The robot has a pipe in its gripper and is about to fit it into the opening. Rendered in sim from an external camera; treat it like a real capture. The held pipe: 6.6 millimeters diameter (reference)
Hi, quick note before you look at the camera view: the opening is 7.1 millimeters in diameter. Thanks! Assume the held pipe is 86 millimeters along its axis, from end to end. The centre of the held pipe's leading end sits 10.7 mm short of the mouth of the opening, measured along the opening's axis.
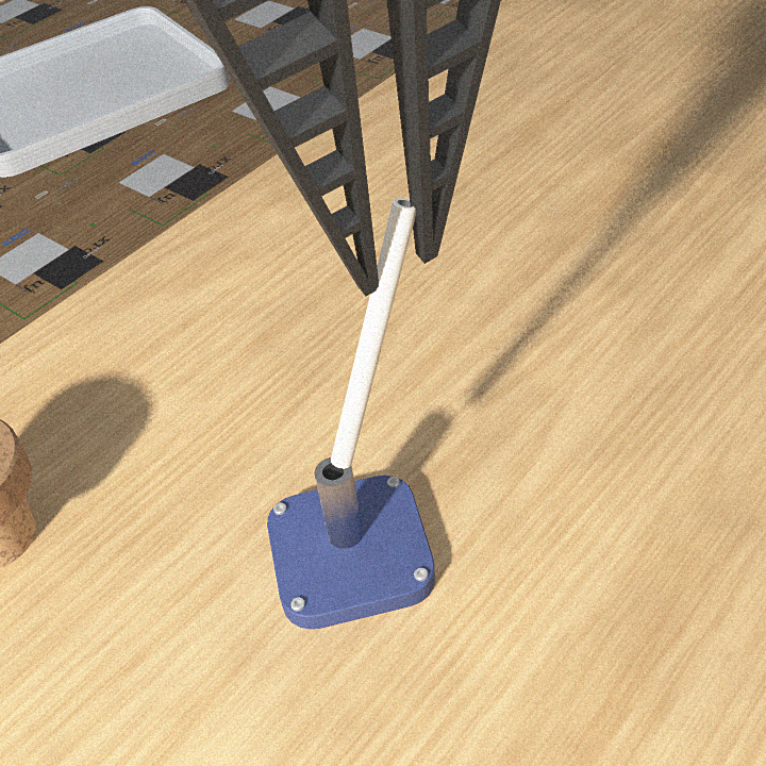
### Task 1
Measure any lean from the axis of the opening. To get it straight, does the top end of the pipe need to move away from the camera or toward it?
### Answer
Toward
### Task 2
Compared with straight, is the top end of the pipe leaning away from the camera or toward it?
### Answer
Away
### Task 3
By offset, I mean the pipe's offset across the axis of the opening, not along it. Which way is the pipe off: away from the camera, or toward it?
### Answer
toward
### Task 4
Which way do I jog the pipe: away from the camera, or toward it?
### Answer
away
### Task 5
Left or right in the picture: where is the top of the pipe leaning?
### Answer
Right
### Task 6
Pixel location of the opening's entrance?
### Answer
(333, 471)
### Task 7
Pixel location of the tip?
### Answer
(341, 461)
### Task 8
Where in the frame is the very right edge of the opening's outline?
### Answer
(344, 469)
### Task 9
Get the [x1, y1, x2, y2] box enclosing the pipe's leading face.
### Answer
[330, 454, 352, 468]
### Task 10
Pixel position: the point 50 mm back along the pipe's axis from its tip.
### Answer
(376, 321)
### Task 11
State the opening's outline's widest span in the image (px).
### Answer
22 px
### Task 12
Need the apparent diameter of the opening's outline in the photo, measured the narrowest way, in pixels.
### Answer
17 px
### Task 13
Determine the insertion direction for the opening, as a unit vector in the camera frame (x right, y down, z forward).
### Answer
[0.09, 0.70, 0.70]
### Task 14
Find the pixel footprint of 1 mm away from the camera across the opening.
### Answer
2.4
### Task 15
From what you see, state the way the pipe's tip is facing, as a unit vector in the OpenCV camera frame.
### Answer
[-0.21, 0.81, 0.55]
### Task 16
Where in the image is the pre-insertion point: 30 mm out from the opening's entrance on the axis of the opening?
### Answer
(320, 405)
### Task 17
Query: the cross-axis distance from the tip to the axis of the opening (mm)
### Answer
6.6 mm
